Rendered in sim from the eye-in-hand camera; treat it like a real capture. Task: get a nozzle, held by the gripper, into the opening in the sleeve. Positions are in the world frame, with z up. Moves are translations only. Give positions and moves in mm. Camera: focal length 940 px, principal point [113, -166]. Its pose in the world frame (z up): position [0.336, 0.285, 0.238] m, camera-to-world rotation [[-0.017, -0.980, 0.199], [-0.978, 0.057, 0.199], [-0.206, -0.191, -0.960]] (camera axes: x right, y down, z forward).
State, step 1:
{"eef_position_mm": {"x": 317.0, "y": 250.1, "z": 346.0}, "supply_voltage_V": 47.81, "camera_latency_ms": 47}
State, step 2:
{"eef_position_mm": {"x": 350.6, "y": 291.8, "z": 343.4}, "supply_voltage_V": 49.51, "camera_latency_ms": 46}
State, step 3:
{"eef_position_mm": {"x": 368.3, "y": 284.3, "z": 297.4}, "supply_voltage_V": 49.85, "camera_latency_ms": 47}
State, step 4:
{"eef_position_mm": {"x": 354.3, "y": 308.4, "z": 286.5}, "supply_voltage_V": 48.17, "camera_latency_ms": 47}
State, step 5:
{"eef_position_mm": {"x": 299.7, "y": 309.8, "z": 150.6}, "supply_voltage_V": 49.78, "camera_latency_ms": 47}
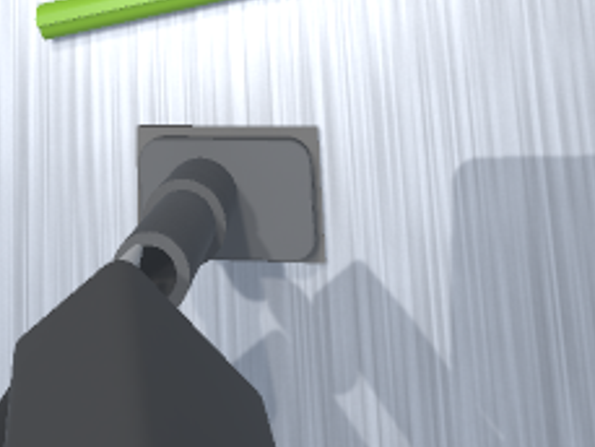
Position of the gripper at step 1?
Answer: {"x": 317.0, "y": 250.1, "z": 346.0}
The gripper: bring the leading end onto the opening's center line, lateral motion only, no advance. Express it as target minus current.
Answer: {"x": -4.4, "y": -1.3, "z": 0.0}
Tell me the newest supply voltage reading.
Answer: 49.78 V
